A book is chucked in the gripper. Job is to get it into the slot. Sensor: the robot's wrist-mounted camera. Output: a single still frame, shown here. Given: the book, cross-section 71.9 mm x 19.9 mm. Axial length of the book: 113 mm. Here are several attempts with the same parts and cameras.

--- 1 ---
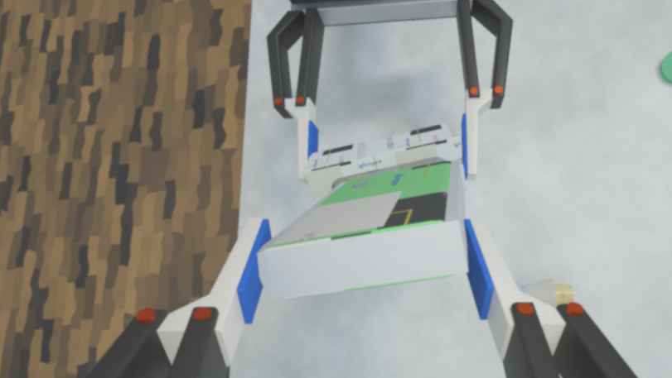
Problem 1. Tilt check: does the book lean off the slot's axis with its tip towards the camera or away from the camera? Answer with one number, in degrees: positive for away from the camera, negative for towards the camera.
+13

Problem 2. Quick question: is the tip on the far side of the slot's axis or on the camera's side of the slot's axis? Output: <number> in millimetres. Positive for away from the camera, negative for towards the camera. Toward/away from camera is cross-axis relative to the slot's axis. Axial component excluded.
-2

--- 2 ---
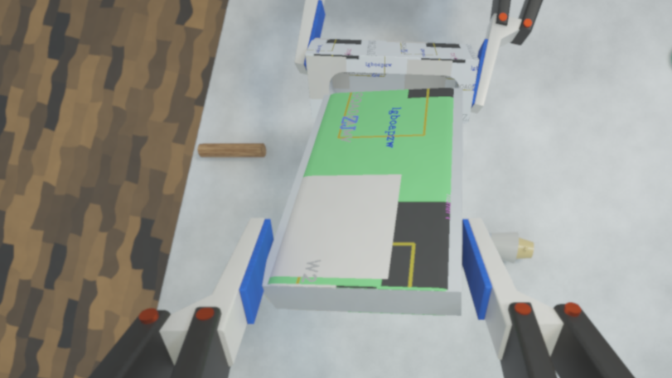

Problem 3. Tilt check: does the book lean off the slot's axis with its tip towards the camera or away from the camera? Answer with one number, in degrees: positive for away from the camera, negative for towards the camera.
-13

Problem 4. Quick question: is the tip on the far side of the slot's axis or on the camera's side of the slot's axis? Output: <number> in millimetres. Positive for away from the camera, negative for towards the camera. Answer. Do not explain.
-3

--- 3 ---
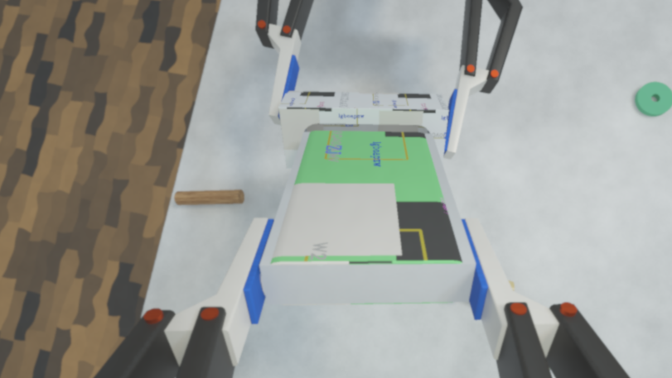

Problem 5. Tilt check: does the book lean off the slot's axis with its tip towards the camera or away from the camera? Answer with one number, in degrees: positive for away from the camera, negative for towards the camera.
0

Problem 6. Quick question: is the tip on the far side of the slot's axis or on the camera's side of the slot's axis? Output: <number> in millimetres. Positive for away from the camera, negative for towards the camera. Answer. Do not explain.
0

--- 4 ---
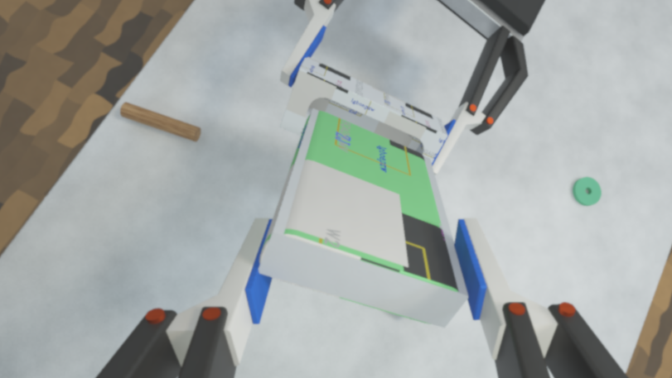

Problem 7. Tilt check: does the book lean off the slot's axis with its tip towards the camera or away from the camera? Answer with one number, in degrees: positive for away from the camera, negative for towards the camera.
0

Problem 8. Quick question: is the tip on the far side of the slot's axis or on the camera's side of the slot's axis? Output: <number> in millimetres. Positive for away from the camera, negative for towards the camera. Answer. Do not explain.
0

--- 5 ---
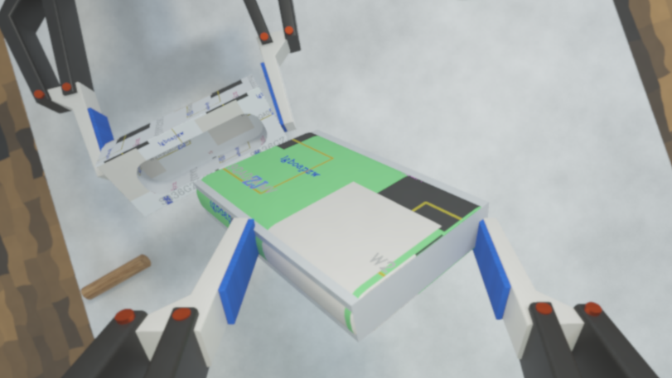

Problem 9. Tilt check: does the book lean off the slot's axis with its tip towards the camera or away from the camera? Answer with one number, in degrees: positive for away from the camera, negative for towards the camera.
+1

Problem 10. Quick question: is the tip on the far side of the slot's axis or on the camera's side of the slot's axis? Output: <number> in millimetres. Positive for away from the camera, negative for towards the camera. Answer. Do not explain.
-2
